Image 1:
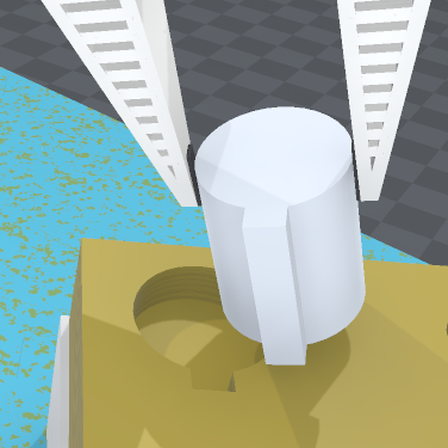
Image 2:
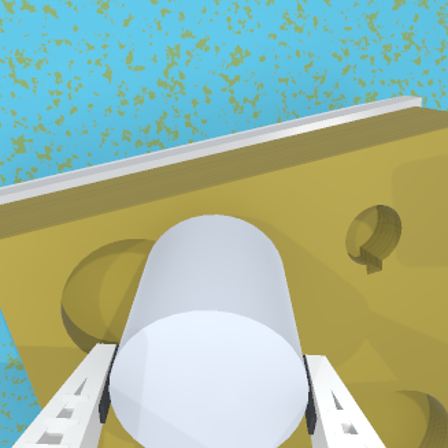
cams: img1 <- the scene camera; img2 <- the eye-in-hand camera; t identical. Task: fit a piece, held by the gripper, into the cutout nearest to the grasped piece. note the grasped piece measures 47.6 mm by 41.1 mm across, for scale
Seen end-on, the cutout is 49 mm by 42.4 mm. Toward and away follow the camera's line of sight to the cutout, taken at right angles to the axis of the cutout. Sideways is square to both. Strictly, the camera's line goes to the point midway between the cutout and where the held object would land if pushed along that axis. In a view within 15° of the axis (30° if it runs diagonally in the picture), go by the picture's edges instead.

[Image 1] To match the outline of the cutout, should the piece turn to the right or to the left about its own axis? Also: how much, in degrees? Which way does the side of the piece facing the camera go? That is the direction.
Right, 11.7°
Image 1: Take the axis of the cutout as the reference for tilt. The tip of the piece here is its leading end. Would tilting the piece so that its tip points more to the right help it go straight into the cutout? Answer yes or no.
no
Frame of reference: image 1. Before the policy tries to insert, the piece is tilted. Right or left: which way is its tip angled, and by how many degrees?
Right, 17.9 degrees
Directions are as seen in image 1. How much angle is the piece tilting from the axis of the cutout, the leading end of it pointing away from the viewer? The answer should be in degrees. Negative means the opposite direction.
+5.8
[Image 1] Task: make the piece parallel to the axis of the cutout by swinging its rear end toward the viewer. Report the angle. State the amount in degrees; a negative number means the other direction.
-5.8
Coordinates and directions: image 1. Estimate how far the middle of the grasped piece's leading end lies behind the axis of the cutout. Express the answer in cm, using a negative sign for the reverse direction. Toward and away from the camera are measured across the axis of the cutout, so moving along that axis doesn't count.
+1.2
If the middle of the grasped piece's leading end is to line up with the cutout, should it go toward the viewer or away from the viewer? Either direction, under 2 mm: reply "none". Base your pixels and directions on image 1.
Toward
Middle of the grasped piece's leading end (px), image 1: (292, 293)
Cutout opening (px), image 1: (205, 316)
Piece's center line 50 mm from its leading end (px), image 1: (273, 159)
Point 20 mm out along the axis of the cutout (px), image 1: (218, 266)
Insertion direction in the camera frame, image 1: [-0.11, 0.73, 0.68]
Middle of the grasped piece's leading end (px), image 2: (214, 280)
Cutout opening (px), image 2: (133, 304)
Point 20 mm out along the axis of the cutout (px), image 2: (144, 337)
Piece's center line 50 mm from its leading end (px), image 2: (208, 391)
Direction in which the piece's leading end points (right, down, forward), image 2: [0.03, -0.46, 0.89]
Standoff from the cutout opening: 0.8 cm
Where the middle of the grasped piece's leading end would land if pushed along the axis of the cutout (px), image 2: (206, 270)
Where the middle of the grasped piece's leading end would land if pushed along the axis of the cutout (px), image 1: (286, 311)
